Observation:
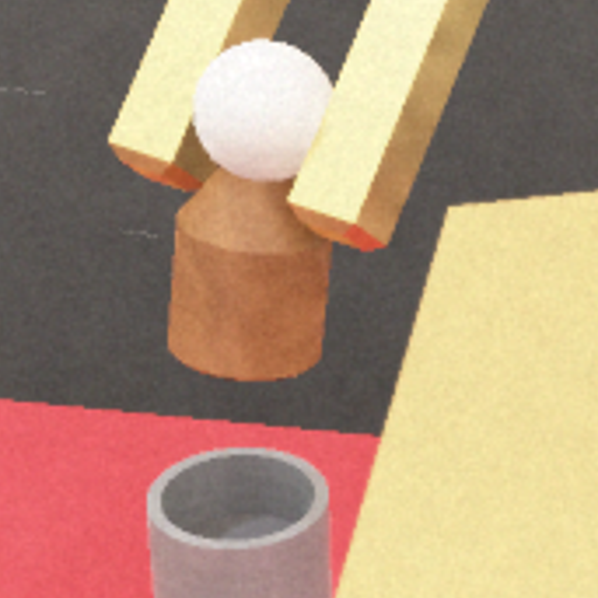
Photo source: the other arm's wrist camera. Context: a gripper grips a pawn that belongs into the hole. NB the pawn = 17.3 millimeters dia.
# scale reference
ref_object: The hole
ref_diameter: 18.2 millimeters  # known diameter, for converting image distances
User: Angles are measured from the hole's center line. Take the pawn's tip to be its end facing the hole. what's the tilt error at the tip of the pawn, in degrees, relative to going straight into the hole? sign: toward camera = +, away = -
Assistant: +6°
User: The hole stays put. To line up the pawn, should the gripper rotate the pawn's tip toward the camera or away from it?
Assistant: Rotate the tip 6° away from the camera.
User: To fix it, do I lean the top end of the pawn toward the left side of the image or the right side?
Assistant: Left side
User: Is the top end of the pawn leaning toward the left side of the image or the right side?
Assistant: Right side
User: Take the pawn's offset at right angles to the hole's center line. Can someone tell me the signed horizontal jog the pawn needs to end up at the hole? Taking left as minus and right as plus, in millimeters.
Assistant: -2 mm
